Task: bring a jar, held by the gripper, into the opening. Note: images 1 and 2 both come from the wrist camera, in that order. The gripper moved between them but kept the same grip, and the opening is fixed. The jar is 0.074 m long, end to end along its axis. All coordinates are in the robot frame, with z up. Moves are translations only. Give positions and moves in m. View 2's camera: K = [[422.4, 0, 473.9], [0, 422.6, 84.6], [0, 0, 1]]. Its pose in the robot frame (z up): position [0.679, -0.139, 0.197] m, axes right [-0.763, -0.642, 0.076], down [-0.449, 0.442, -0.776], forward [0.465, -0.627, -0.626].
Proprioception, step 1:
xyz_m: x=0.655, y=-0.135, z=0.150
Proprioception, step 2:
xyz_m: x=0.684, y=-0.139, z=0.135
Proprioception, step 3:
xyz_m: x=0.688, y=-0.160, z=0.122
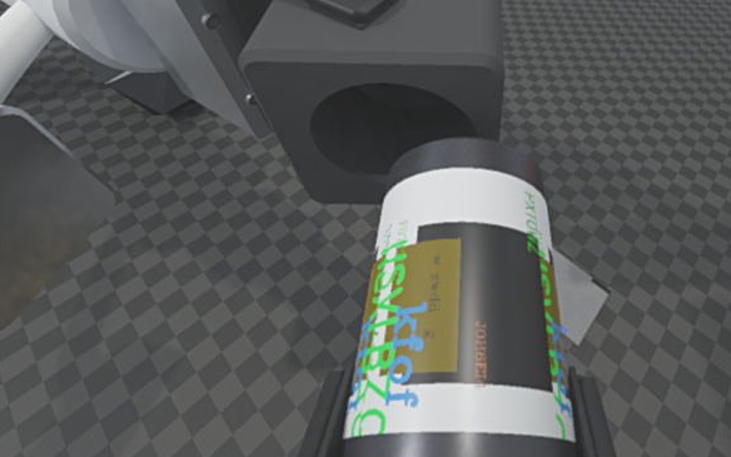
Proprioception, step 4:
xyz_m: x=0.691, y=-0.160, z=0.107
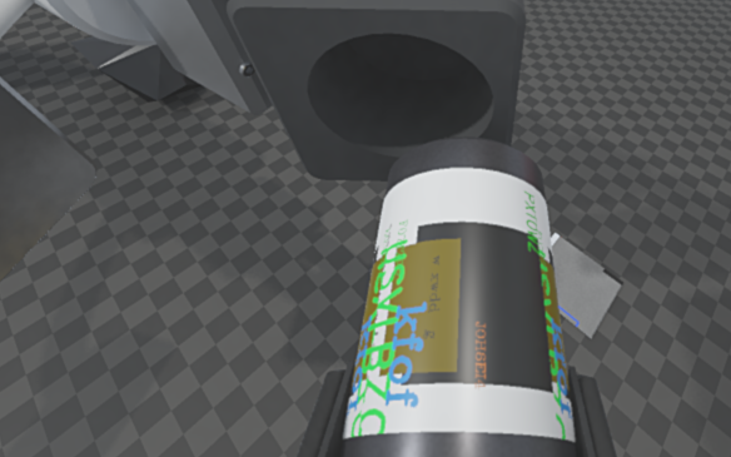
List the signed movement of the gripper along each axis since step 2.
x=0.007, y=-0.021, z=-0.028
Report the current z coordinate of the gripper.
0.107 m
